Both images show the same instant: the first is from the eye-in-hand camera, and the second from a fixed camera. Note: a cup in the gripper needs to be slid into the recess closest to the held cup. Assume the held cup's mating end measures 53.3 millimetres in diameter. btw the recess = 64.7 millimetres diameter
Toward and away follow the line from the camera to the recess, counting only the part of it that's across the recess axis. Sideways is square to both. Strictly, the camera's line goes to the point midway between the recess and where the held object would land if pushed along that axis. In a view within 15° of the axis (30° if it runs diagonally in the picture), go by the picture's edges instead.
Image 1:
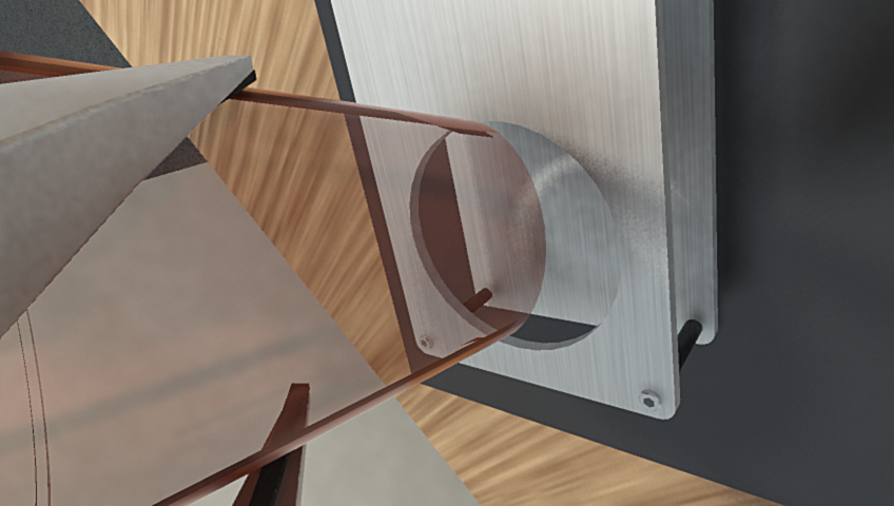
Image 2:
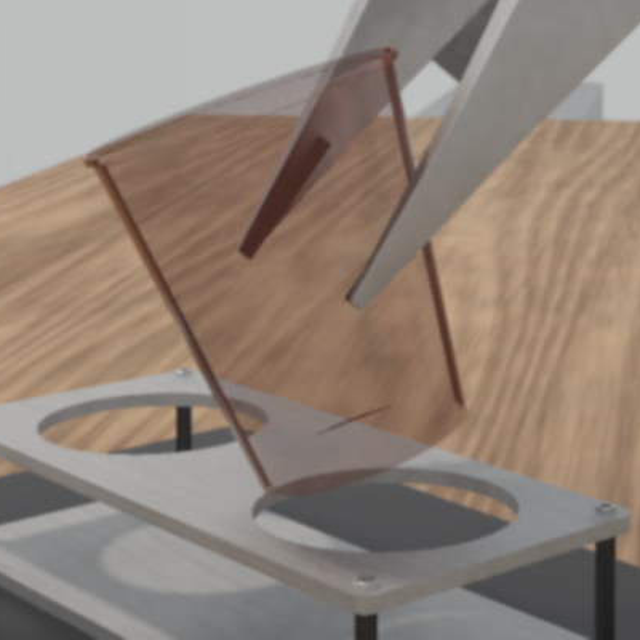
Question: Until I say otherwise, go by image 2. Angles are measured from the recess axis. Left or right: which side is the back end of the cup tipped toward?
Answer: Left
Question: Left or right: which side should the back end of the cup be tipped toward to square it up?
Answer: Right
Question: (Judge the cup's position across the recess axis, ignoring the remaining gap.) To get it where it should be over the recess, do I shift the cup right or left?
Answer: right
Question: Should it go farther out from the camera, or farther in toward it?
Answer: Farther in toward the camera, 6.3 mm.
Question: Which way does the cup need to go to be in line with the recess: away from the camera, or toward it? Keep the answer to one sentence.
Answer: It needs to go toward the camera.
